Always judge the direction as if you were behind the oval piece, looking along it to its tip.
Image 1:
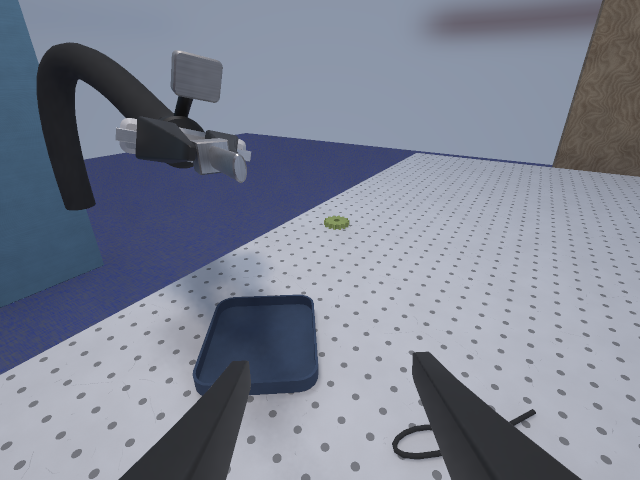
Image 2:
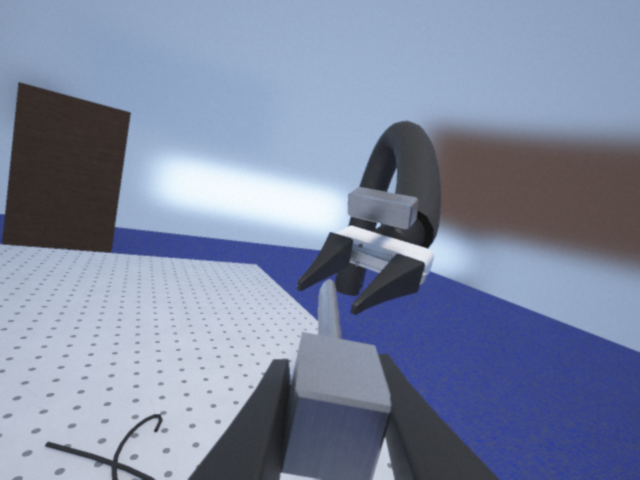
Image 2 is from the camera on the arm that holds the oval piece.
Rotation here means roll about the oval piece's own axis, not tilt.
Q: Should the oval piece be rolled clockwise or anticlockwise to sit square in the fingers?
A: anticlockwise
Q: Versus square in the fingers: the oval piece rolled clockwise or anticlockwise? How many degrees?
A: clockwise, 14.8°
